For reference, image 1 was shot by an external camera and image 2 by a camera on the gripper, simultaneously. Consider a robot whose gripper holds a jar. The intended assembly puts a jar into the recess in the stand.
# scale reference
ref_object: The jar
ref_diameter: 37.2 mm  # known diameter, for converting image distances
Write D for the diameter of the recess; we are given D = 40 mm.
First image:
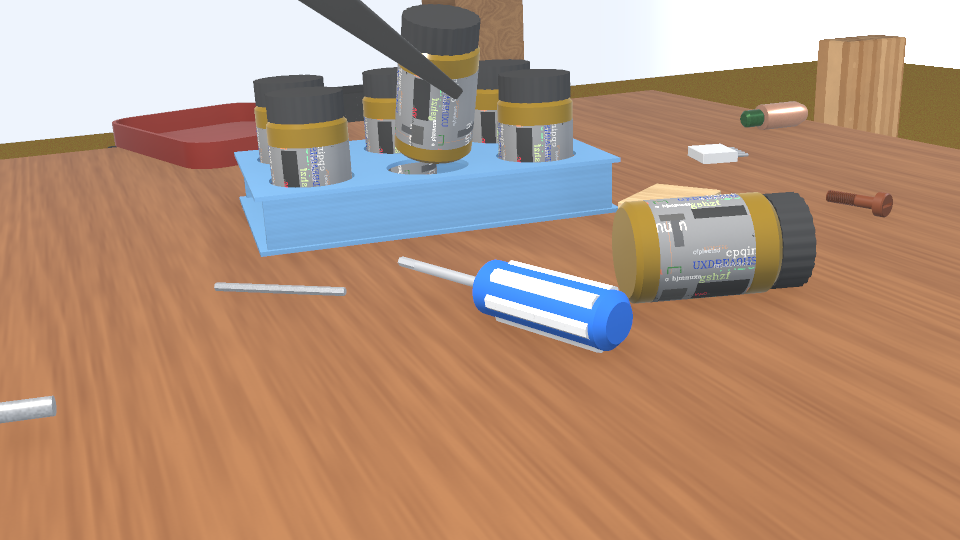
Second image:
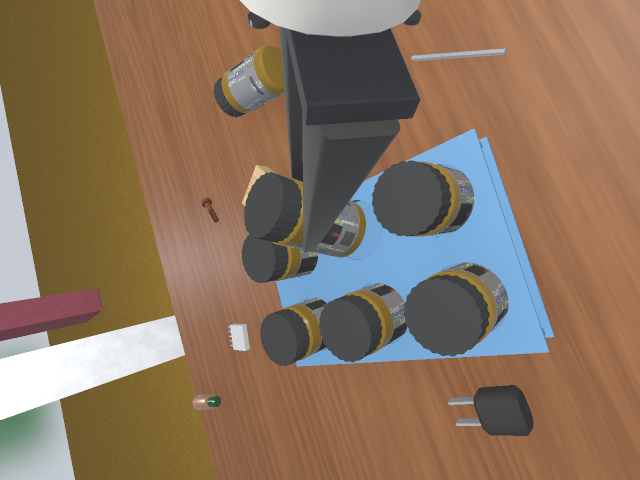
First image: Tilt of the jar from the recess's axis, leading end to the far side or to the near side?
Far side

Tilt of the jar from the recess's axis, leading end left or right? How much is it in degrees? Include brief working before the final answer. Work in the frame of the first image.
Leading end at [432, 148]
50 mm back along its center line: [439, 48]
If it were straight, that would be at [426, 42]
The difference has a component of 11.9 px right
At about 2.17 px/mm, that's 11.9 / 2.17 = 5.5 mm
Its back end leans asin(5.5 / 50) = 6° that way, so its leading end points left
Answer: 6° left
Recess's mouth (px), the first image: [427, 165]
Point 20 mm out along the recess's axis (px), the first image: [425, 124]
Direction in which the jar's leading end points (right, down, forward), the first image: [-0.08, 0.85, 0.53]
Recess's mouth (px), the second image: [356, 230]
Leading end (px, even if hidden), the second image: [345, 229]
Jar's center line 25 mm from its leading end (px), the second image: [317, 221]
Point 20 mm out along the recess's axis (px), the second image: [338, 231]
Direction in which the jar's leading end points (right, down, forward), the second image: [0.71, 0.17, 0.68]
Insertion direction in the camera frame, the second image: [0.64, -0.08, 0.77]
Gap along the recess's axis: 8.4 mm
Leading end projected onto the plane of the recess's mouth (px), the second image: [352, 229]
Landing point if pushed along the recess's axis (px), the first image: [433, 165]
